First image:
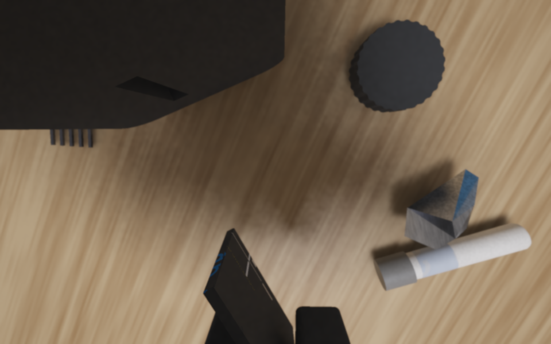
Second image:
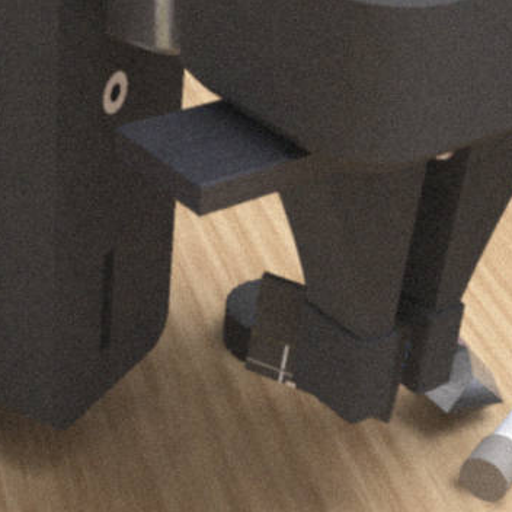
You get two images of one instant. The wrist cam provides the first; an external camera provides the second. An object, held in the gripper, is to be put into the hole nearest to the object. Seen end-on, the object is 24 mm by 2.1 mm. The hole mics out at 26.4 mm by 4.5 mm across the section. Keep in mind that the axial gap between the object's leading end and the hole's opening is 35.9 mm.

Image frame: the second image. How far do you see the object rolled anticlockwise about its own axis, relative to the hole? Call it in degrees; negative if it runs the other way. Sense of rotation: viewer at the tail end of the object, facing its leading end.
-1
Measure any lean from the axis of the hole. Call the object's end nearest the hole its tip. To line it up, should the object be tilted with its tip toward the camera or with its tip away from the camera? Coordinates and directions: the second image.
Tilt it 6° with its tip away from the camera.
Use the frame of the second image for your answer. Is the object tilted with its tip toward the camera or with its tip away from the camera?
It's tilted 6° with its tip toward the camera.
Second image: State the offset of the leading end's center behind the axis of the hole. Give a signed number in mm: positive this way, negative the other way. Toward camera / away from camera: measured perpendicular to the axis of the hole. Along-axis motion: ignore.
-4.9
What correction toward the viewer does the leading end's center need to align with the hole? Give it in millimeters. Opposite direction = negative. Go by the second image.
-4.9
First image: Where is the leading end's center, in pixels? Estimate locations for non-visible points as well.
(221, 253)
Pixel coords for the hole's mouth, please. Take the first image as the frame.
(159, 91)
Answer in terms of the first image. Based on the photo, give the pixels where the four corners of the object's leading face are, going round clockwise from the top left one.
(226, 231), (233, 227), (213, 287), (202, 292)
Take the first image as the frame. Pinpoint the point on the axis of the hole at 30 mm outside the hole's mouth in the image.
(216, 215)
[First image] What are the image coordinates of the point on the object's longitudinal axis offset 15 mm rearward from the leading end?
(256, 310)
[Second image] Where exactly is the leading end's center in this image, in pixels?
(254, 320)
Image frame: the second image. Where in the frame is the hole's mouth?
(107, 301)
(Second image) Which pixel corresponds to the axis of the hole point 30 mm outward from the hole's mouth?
(225, 347)
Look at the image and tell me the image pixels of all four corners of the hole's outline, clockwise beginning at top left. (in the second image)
(103, 255), (114, 246), (110, 344), (99, 354)
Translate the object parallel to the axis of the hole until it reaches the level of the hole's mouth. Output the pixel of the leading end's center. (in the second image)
(109, 266)
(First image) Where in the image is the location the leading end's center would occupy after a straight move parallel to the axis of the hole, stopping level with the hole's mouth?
(141, 83)
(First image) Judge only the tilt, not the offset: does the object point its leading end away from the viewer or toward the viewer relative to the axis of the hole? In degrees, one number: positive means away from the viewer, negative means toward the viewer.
-1
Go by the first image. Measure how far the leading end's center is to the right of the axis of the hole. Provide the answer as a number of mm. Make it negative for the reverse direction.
-2.5
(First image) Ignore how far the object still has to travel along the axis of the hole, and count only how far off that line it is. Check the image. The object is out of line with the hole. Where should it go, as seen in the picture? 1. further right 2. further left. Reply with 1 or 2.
1
